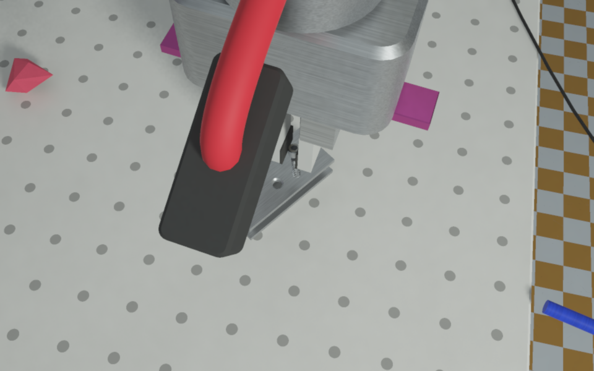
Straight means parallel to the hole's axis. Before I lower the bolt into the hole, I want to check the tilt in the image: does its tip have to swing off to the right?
No
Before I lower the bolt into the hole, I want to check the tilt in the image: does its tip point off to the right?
Yes
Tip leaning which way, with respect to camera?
Toward the camera.
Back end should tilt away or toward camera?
toward
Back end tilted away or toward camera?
away
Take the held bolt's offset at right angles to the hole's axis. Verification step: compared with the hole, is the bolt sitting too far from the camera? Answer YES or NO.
YES
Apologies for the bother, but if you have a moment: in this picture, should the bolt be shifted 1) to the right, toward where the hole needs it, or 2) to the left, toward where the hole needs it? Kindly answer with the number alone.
2
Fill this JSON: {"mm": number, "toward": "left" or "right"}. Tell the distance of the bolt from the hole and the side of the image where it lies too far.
{"mm": 11.9, "toward": "right"}
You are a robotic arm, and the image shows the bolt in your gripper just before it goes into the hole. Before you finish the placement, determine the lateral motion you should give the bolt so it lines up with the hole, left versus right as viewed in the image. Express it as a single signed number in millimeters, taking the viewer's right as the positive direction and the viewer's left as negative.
-11.9 mm
